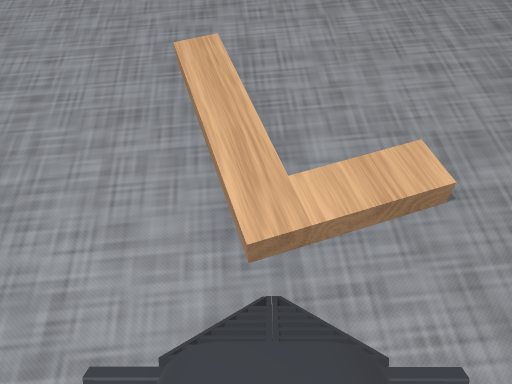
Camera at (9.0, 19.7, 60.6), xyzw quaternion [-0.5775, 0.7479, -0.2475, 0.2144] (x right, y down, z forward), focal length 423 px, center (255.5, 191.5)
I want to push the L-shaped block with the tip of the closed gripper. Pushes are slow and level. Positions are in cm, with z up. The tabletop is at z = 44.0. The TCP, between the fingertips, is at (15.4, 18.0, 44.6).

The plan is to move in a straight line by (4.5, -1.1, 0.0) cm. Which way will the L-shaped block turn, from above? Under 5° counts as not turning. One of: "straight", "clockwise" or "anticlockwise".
straight

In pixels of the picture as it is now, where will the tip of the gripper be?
(269, 214)

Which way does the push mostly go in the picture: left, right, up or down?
up

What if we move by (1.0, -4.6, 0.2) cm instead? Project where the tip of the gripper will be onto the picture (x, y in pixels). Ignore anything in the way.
(372, 258)
